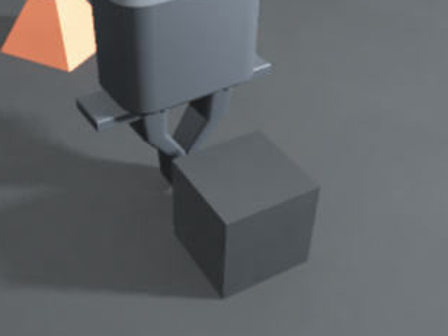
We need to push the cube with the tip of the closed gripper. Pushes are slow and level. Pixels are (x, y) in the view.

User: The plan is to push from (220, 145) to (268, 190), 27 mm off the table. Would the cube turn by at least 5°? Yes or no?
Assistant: Yes
